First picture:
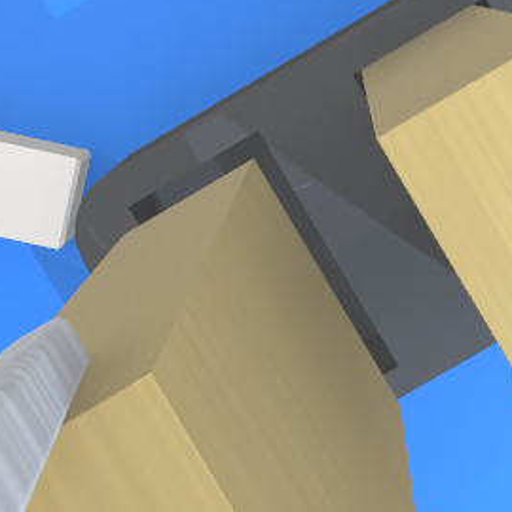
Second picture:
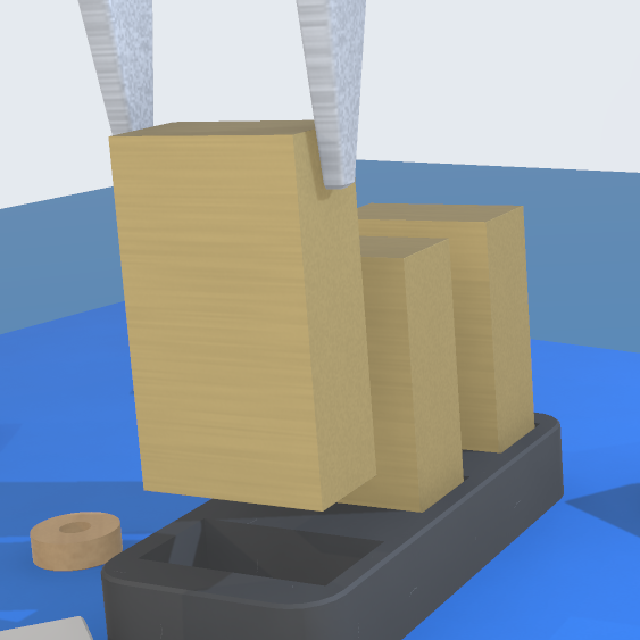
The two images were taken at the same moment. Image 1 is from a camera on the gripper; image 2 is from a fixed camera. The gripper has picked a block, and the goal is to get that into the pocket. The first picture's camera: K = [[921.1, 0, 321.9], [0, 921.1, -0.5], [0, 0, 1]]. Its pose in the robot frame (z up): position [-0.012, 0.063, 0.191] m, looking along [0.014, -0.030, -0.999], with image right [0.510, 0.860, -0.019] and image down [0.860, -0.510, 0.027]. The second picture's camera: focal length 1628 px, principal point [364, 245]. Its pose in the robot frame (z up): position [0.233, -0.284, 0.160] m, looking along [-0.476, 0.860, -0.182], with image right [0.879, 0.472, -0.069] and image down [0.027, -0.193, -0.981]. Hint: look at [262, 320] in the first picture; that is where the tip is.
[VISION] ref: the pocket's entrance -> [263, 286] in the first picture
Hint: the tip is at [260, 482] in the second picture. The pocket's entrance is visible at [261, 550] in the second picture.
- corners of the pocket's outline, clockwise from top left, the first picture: [128, 207], [258, 130], [398, 366], [268, 441]
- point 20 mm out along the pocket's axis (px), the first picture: [253, 327]
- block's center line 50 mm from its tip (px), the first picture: [224, 483]
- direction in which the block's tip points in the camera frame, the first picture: [0.02, -0.03, 1.00]
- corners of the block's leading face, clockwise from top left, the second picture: [143, 490], [204, 457], [376, 475], [322, 511]
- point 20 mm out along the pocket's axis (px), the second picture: [254, 468]
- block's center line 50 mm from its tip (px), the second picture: [242, 274]
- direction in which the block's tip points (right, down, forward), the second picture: [0.07, 0.98, 0.18]
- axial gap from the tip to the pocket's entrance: 16.3 mm
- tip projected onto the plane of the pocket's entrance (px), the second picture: [265, 548]
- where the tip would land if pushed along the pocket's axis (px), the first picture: [269, 287]
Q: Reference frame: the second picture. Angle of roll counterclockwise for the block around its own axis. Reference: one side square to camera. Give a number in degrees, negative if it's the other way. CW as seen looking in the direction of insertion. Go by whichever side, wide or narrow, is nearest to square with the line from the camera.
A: -33.4
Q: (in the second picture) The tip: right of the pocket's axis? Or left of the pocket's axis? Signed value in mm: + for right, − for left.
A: 1.1
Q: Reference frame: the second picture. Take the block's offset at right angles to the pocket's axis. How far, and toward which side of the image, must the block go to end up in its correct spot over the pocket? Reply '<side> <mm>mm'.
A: left 1.1mm
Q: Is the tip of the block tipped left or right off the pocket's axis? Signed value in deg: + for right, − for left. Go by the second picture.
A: 0.1
